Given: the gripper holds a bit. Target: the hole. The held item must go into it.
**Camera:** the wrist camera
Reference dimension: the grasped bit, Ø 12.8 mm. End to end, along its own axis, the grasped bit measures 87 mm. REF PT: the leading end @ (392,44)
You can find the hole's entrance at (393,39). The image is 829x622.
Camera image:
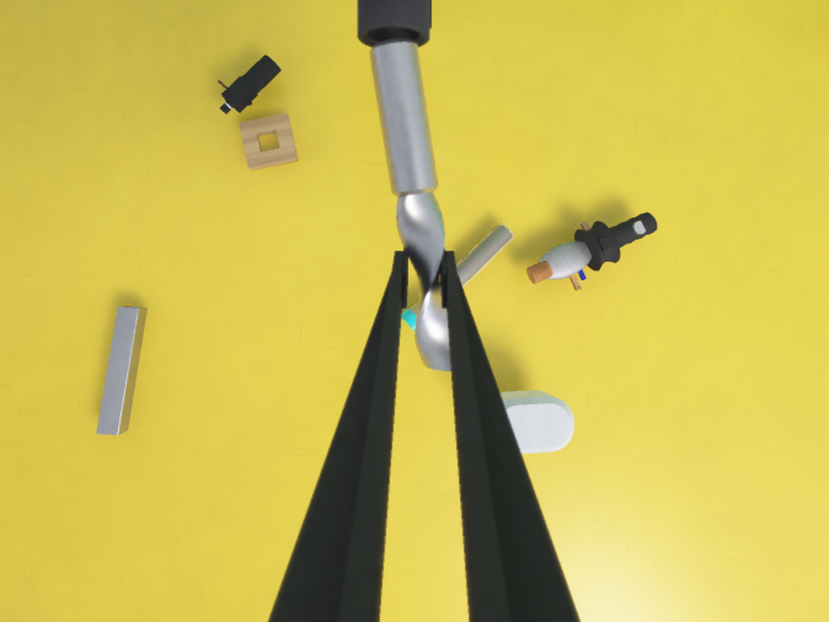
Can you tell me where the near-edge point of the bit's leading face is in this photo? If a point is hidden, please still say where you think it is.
(392,39)

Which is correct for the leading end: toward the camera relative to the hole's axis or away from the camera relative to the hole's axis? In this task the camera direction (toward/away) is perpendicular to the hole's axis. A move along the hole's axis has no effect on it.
toward

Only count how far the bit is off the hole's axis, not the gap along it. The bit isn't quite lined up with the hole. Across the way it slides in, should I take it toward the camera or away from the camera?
away

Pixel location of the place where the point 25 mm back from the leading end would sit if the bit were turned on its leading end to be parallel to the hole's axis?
(392,141)

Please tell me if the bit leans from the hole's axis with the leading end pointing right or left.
left

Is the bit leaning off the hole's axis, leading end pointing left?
yes

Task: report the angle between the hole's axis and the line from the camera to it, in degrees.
70.5

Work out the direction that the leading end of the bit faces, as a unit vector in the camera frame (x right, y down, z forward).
[-0.15, -0.98, -0.10]

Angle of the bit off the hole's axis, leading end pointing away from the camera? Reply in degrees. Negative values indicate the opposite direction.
-4.3

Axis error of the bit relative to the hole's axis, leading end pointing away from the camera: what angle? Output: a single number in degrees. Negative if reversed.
-4.3

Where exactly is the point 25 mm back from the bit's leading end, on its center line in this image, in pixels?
(407,140)

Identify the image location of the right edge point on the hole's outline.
(419,39)

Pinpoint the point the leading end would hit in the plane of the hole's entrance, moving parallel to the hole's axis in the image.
(392,34)
